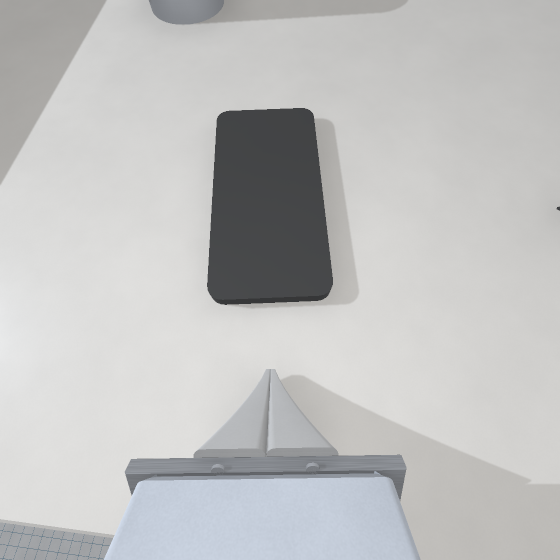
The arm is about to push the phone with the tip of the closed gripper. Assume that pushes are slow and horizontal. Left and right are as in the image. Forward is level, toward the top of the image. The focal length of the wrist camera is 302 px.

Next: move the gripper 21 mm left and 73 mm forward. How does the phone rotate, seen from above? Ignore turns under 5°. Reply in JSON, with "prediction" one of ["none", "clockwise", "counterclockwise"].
{"prediction": "clockwise"}

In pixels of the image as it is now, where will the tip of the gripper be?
[240, 259]

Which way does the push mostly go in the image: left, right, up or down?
up

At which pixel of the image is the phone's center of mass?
[267, 194]

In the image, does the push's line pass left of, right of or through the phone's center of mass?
Left of it

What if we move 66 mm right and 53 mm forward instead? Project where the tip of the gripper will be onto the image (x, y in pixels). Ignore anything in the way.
[376, 287]

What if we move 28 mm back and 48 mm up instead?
[264, 438]

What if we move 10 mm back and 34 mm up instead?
[266, 390]
